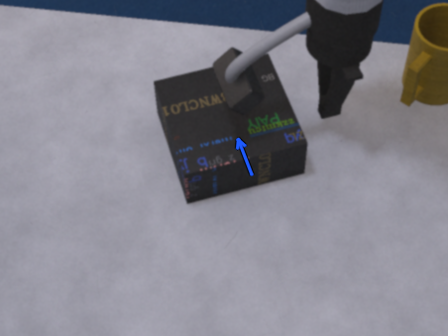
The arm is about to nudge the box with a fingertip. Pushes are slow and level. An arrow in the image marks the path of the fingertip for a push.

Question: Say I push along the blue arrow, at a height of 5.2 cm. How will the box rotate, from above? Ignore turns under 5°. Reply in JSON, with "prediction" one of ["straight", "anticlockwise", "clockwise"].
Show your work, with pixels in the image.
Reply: The push goes from (251, 174) to (238, 139).
In the image, it goes mostly up.
The center of mass is at (228, 127). Projected to the push's height, it's at (228, 113).
The push's line passes through the center of mass.
Pushing up, through the center of mass, slides it with almost no turn.
Answer: {"prediction": "straight"}
